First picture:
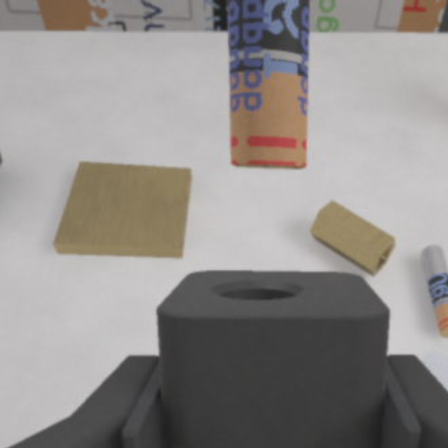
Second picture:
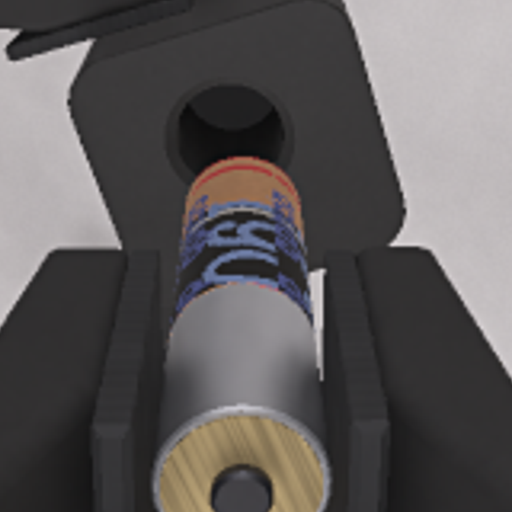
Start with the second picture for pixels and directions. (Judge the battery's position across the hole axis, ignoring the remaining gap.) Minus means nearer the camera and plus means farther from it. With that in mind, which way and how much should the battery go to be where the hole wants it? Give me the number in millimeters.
-1 mm

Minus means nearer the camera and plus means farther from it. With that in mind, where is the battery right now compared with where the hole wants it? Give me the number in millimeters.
+1 mm

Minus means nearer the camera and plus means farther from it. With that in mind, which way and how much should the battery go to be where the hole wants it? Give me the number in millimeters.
-1 mm

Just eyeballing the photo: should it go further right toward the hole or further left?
It should go further left.

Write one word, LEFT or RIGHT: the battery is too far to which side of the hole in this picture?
RIGHT

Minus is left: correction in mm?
-1 mm
